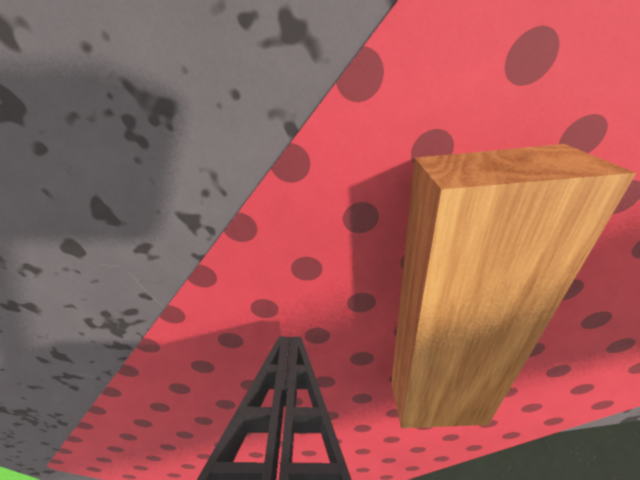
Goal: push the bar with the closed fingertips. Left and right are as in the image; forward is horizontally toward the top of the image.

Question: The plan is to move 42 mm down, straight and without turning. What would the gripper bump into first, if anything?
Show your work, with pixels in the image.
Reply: Path of the gripper's tip: [290, 345] to [298, 272]
Height above the table: 11 mm to -31 mm
After 12 mm, a finger hits the table at [293, 312].
Answer: The table
